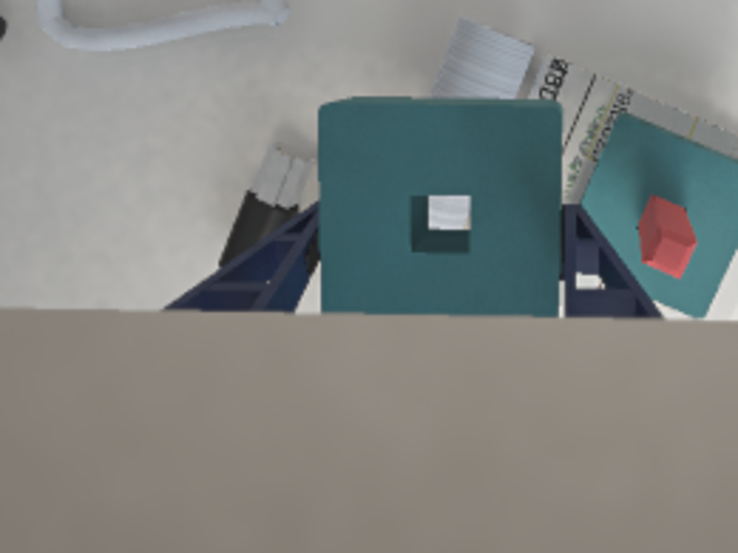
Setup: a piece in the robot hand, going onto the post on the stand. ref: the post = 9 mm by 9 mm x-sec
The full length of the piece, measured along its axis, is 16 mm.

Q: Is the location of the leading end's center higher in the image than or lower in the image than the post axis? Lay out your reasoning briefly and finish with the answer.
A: Leading end at (455, 203), post at (670, 254)
Gap along the axis ≈ 16.0 mm
Pushed straight on, it lands at (472, 188)
Its miss has a component of 62.2 px up in the image
Scale that way ≈ 4.58 px/mm
Offset = 62.2 / 4.58 = 13.6 mm
=> higher

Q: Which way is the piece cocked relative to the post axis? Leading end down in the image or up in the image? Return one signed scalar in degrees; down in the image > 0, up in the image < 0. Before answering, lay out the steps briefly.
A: Leading end at (455, 203)
10 mm back along its center line: (446, 215)
If it were straight, that would be at (442, 215)
The difference has a component of 0.2 px down in the image
At about 5.47 px/mm, that's 0.2 / 5.47 = 0.0 mm
Its rear end leans asin(0.0 / 10) = 0° that way
=> 0

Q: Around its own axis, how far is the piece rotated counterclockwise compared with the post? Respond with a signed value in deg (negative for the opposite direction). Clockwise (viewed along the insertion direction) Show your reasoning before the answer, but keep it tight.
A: Across its leading end, its midline runs from (348, 202) to (561, 205)
Matched to the post, that would run from (355, 163) to (553, 244)
So it's rolled about 22° counterclockwise
=> 22

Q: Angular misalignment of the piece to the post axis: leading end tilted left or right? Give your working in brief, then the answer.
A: Leading end at (455, 203)
10 mm back along its center line: (446, 215)
If it were straight, that would be at (442, 215)
The difference has a component of 4.1 px right
At about 5.48 px/mm, that's 4.1 / 5.48 = 0.7 mm
Its rear end leans asin(0.7 / 10) = 4° that way, so its leading end points left
=> left

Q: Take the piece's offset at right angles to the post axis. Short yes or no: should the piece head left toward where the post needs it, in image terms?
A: No

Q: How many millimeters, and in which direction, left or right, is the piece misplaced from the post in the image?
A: 42.5 mm, left
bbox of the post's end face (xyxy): [652, 236, 688, 271]
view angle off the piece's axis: 15 degrees
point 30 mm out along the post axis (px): (681, 303)
